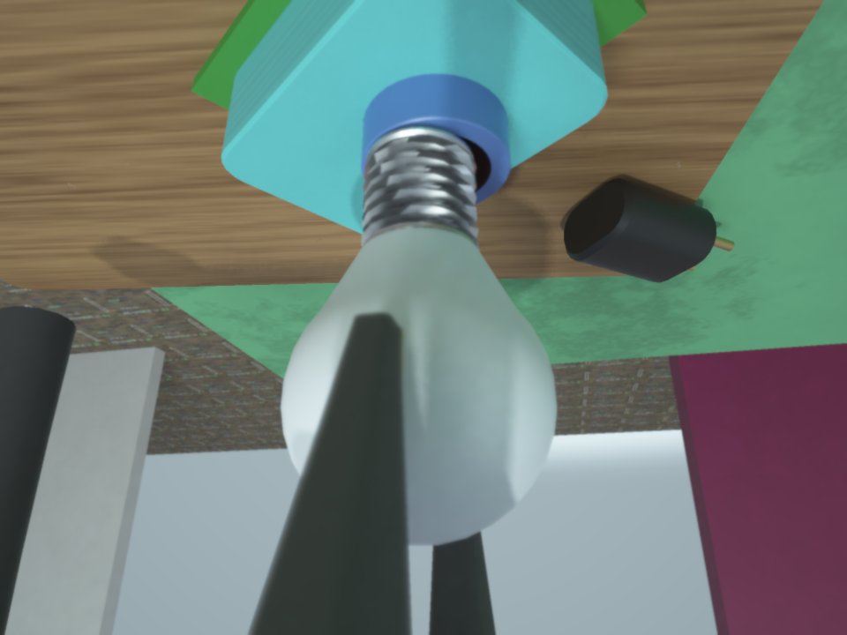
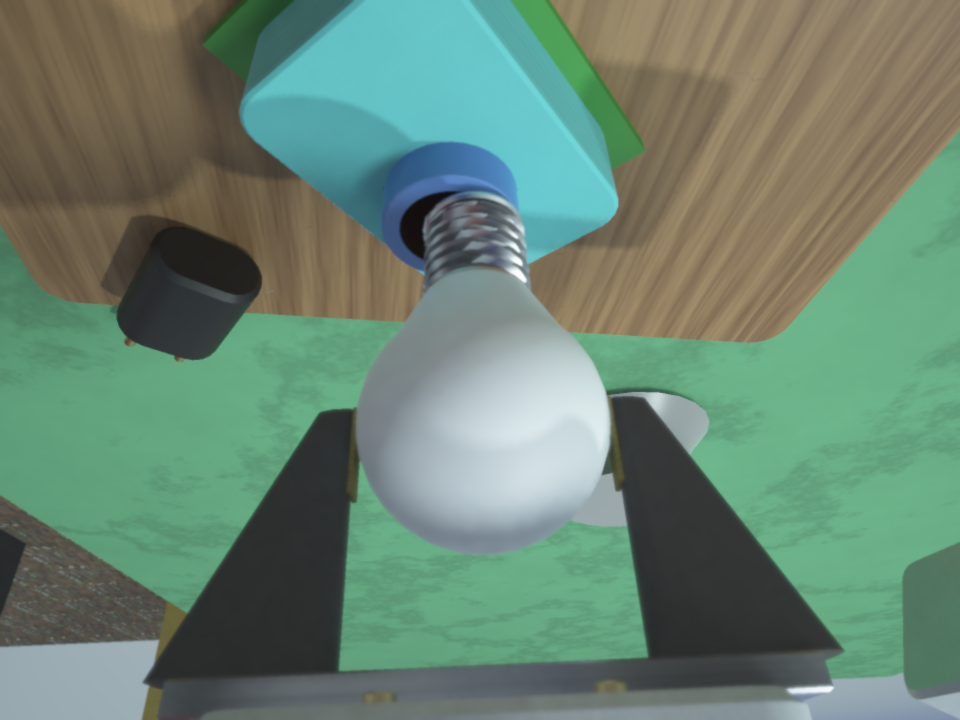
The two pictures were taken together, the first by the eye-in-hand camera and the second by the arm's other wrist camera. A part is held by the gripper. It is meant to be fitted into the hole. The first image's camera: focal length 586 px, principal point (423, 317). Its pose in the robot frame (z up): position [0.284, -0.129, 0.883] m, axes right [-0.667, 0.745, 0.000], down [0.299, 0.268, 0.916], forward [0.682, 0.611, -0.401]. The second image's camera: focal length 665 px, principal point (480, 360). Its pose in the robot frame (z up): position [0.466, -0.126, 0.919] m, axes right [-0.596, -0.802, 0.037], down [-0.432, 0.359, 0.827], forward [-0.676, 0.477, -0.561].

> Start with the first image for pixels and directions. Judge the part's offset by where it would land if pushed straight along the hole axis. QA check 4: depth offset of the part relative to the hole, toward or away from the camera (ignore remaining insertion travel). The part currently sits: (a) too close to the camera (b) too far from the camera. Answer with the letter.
a

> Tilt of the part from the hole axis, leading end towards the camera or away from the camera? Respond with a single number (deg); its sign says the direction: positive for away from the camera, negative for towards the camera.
0

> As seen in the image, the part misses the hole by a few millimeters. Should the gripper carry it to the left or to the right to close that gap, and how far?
To the right, 3.7 mm
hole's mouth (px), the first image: (435, 171)
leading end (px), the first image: (420, 162)
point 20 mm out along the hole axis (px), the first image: (436, 242)
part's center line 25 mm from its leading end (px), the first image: (419, 256)
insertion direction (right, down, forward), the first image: [0.00, -0.92, 0.40]
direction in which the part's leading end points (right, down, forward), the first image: [0.00, -0.92, 0.40]
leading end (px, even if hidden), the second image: (474, 227)
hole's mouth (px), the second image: (451, 230)
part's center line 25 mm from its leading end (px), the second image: (477, 303)
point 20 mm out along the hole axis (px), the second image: (452, 290)
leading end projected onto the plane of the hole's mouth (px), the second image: (473, 222)
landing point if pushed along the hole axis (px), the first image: (420, 157)

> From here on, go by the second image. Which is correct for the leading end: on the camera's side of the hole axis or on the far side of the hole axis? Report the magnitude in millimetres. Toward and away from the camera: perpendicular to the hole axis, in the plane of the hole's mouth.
2.6 mm to the camera's side

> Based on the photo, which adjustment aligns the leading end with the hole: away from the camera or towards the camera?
away
